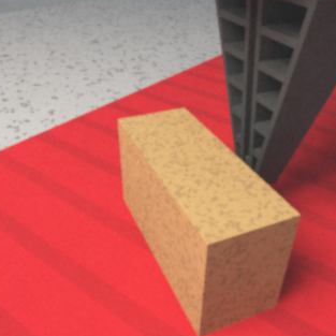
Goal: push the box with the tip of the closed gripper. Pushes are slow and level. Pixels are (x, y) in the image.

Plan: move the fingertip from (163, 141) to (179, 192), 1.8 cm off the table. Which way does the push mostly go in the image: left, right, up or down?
down

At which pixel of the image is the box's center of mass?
(190, 205)

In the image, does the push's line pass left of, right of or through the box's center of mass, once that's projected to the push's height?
Through it

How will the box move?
It slides along with almost no turn.
